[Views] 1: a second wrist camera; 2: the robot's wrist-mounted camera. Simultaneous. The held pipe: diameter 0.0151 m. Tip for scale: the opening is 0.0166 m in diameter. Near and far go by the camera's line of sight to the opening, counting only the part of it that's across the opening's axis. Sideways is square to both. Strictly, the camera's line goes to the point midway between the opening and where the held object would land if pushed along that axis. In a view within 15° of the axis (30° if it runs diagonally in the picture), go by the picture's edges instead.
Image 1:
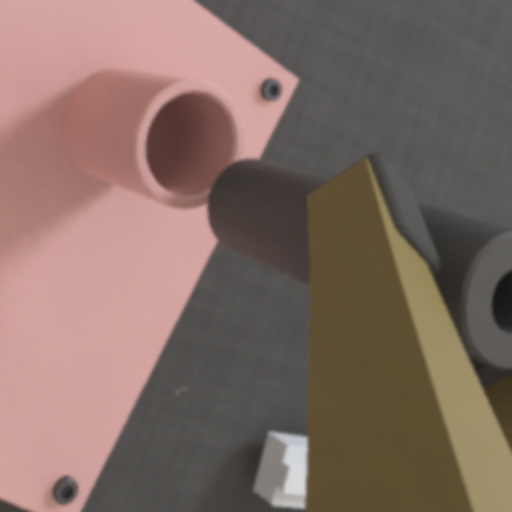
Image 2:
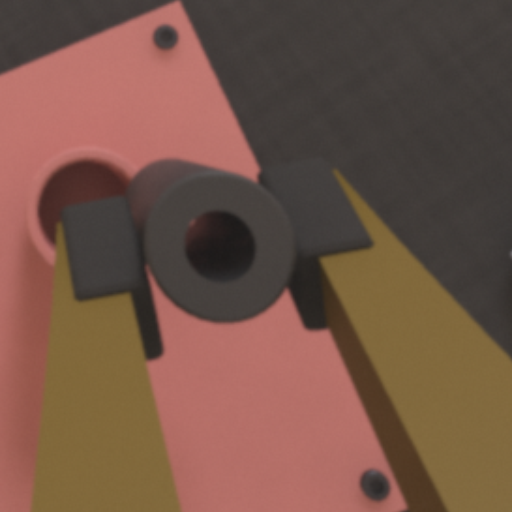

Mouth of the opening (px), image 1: (192, 144)
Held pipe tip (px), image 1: (247, 205)
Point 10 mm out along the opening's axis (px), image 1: (226, 154)
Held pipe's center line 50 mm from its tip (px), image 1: (477, 287)
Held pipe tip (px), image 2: (173, 208)
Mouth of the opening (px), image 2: (90, 213)
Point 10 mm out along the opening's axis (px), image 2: (93, 216)
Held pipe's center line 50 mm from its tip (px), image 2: (213, 240)
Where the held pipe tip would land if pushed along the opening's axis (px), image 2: (170, 207)
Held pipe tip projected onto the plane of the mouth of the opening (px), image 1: (234, 200)

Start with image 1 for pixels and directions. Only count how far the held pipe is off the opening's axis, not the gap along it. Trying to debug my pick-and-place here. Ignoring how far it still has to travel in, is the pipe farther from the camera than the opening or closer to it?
Farther

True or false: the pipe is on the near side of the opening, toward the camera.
False

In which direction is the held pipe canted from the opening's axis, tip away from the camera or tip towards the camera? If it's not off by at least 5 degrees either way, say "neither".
neither

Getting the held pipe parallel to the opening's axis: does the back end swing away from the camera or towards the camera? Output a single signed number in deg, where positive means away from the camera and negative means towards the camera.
+2.8

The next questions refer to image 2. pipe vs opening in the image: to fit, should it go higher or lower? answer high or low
low

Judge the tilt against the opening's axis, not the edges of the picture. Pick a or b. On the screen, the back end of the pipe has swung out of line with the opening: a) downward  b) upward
a

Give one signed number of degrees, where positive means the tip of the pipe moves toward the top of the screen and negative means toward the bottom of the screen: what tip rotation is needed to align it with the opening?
-1.7
